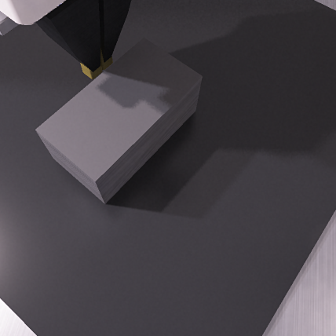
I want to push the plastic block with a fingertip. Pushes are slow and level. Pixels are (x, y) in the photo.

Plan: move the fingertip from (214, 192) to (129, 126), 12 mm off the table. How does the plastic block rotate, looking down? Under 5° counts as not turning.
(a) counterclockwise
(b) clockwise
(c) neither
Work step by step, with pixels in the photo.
In the photo, it goes mostly left.
The center of mass is at (124, 119). Projected to the push's height, it's at (125, 123).
The push's line passes through the center of mass.
Pushing left, through the center of mass, slides it with almost no turn.
Answer: c
